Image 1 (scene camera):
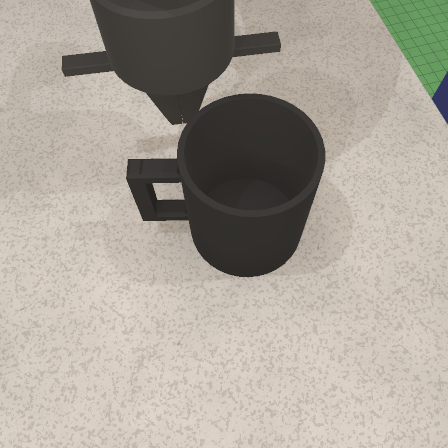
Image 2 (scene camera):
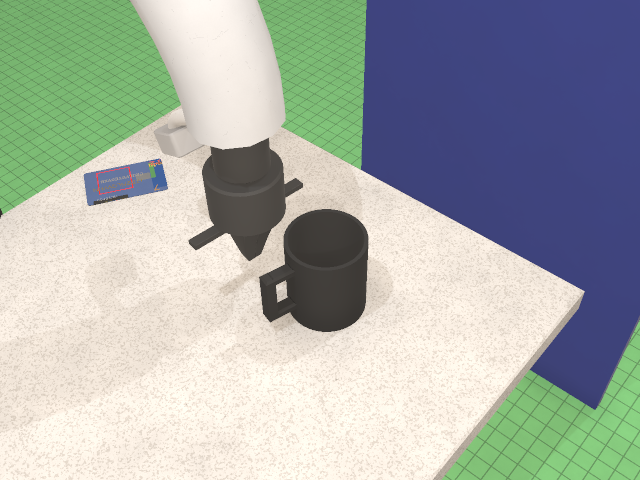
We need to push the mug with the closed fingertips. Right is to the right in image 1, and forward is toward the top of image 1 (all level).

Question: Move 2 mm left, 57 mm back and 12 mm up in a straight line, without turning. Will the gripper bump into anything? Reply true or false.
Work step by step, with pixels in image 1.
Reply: Path of the gripper's tip: (182, 119) to (173, 184)
Height above the table: 31 mm to 43 mm
After 19 mm, a finger hits the mug at (206, 106).
Answer: true
